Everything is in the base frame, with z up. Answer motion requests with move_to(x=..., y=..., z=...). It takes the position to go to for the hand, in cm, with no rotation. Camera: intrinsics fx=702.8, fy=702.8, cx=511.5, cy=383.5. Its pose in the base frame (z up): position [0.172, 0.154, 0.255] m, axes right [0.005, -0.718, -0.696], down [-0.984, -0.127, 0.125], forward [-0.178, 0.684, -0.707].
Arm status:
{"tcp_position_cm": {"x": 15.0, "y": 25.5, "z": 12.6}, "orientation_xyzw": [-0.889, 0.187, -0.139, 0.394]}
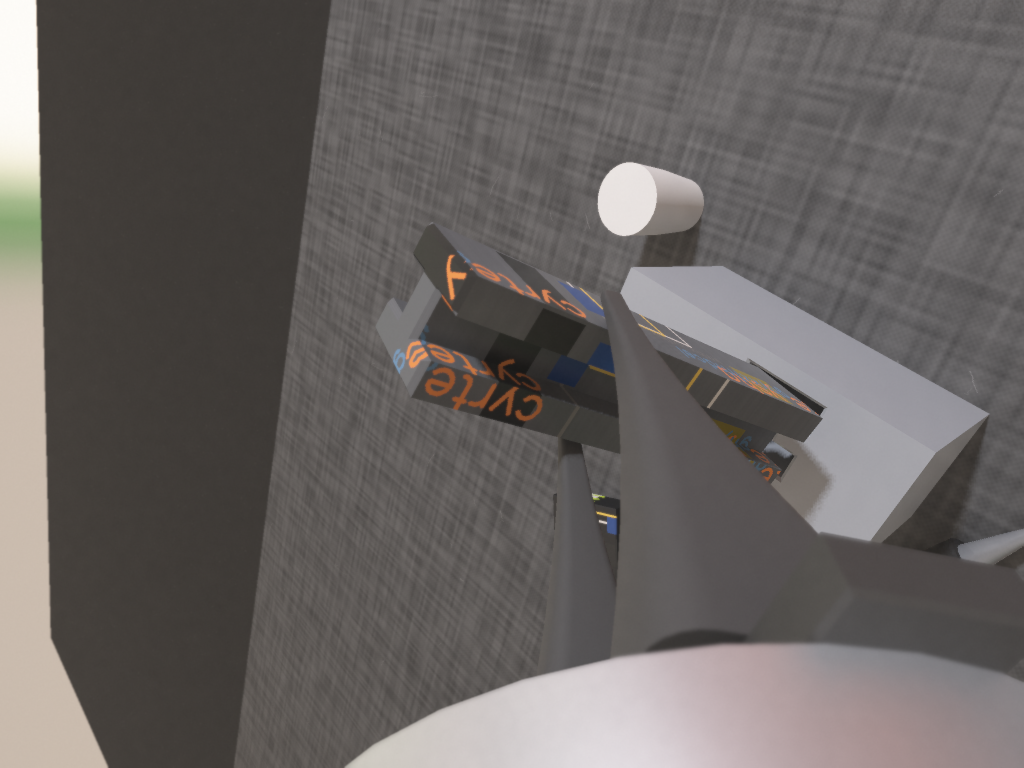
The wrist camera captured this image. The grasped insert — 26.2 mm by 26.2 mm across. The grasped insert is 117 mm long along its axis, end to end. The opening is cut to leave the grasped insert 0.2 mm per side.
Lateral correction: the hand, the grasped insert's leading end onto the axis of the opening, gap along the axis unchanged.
move_to(x=14.9, y=26.3, z=12.6)

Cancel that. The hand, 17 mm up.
move_to(x=15.0, y=25.5, z=14.3)
